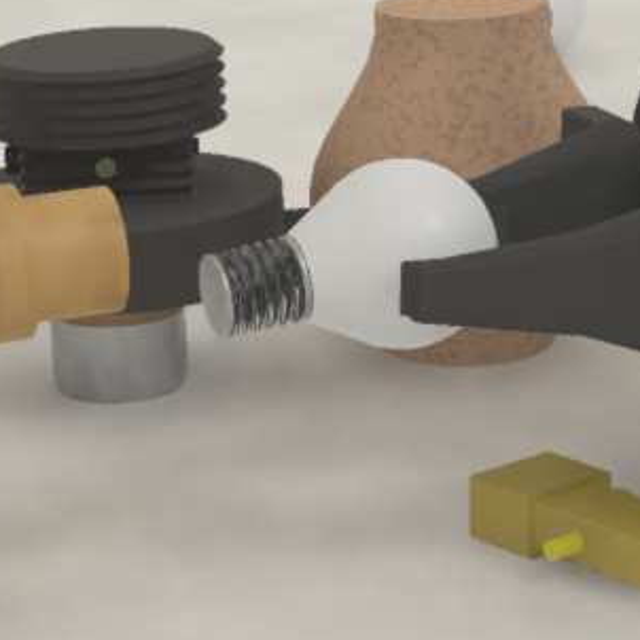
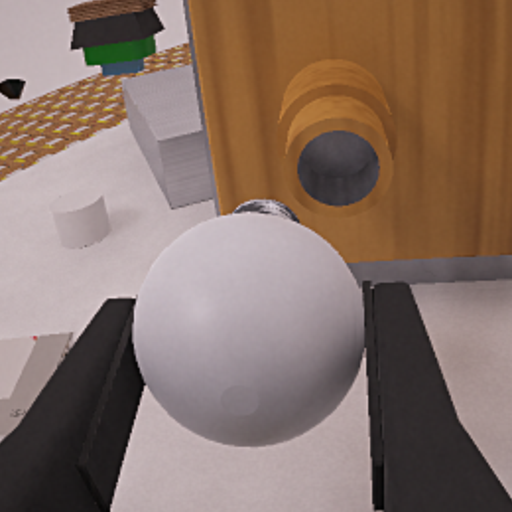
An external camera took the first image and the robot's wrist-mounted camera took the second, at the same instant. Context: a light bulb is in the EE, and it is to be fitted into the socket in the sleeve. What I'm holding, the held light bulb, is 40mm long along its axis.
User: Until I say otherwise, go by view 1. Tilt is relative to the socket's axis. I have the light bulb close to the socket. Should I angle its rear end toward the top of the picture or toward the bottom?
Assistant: Bottom
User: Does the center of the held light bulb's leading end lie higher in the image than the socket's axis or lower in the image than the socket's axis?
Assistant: lower
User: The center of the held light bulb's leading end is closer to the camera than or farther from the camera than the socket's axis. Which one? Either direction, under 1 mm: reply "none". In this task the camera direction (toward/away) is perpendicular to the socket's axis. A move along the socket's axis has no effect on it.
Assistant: closer
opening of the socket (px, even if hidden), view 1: (111, 248)
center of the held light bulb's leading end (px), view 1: (213, 297)
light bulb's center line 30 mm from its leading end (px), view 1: (420, 249)
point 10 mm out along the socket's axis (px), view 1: (181, 239)
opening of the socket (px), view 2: (338, 169)
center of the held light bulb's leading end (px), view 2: (263, 234)
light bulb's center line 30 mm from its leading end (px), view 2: (247, 343)
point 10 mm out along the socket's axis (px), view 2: (340, 194)
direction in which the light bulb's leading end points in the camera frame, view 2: [-0.01, -0.54, 0.84]
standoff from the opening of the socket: 10.5 mm
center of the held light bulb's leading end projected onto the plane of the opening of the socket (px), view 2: (268, 204)
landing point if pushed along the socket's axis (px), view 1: (138, 307)
